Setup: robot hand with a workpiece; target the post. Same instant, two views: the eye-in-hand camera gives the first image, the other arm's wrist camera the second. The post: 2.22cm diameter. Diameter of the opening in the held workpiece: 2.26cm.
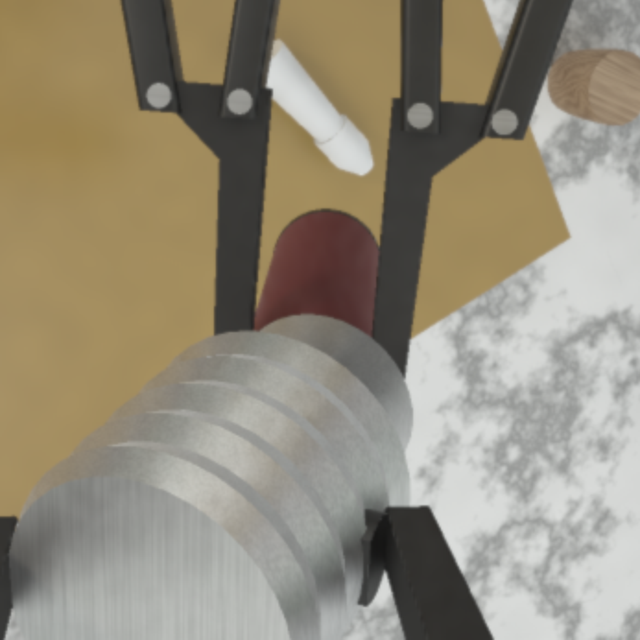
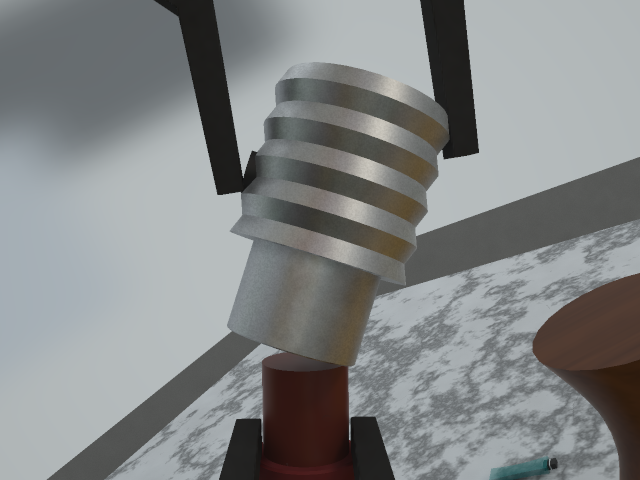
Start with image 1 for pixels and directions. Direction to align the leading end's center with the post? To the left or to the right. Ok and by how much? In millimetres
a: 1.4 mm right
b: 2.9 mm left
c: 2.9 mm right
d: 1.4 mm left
b
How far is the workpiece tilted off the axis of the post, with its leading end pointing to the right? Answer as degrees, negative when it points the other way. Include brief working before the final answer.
Leading end at (322, 401)
50 mm back along its center line: (189, 565)
If it were straight, that would be at (305, 552)
The difference has a component of 114.4 px to the left
At about 7.57 px/mm, that's 114.4 / 7.57 = 15.1 mm
Its back end leans asin(15.1 / 50) = 18° that way, so its leading end points to the right
Answer: 18
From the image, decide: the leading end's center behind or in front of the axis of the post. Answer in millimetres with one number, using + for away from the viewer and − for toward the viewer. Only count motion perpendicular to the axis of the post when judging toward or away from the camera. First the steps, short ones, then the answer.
Image 1: leading end at (322, 401), post at (300, 441)
Image 2: leading end at (290, 345), post at (305, 360)
Let g be the gap along the axis, d the offset away from image 1's camera, and s the offset to the right in image 1
s ≈ 2.9 mm
In image 1 it looks -7.1 mm out along the axis: 0.42 g + 0.91 d - 0.01 s = -7.1
In image 2 it looks 3.6 mm out along the axis: 0.97 g + 0.23 d + 0.01 s = 3.6
Solving: g = 6.2 mm, d = -10.6 mm
Answer: -10.6
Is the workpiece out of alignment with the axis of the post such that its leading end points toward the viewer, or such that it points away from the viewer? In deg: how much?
7° toward
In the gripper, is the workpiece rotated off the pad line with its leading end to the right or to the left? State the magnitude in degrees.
27° right
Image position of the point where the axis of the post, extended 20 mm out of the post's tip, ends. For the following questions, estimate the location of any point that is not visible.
(292, 494)
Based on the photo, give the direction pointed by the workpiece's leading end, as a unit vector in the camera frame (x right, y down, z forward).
[0.42, -0.30, 0.86]
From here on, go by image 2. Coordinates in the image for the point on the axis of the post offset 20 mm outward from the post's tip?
(304, 282)
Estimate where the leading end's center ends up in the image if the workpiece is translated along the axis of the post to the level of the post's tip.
(291, 371)
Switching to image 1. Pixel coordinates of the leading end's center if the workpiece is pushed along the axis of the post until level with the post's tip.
(324, 387)
